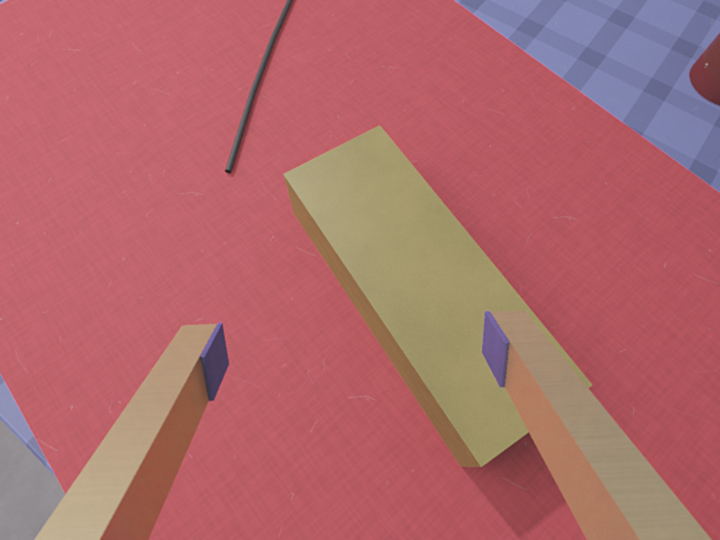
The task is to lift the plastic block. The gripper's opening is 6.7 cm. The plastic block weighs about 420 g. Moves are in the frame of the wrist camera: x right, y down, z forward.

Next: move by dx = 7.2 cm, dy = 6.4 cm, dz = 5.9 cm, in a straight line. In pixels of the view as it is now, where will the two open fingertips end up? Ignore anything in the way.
(455, 483) and (625, 474)

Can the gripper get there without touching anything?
Yes.

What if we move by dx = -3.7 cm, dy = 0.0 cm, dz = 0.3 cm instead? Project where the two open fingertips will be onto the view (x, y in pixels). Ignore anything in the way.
(90, 341) and (342, 330)

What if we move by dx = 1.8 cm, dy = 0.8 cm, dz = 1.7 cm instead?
(303, 362) and (527, 352)
